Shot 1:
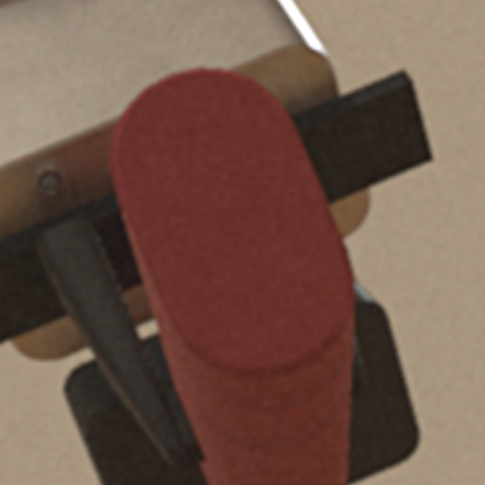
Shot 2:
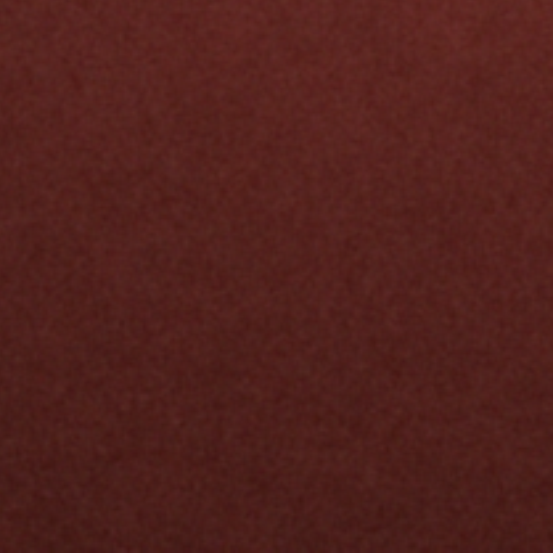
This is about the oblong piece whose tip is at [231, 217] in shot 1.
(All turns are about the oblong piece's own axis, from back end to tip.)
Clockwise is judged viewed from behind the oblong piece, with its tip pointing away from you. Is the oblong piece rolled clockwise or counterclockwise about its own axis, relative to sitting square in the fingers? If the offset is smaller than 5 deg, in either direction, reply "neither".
neither
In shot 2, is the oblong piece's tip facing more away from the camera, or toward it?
Away
